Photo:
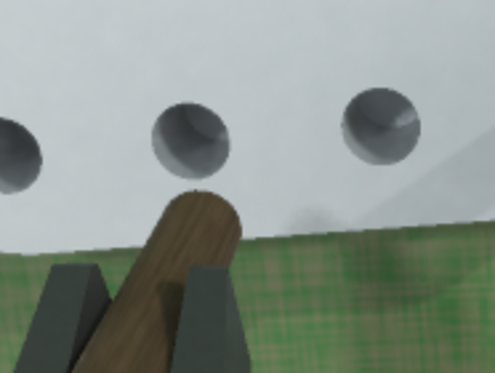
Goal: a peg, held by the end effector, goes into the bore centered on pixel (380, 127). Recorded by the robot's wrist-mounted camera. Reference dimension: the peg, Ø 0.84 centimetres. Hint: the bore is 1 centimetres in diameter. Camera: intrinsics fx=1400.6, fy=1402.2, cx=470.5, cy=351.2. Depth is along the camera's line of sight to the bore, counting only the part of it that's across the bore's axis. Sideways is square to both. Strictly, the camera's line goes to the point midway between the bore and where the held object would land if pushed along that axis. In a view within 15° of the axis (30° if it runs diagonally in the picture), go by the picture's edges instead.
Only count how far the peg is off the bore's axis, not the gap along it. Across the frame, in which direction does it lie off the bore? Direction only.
left

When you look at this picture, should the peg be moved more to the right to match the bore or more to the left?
right

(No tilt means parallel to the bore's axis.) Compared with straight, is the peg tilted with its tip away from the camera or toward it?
It's tilted with its tip toward the camera.

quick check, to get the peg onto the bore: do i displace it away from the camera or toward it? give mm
toward the camera, 9.3 mm

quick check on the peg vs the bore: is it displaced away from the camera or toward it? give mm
away from the camera, 9.3 mm

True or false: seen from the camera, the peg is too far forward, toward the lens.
False
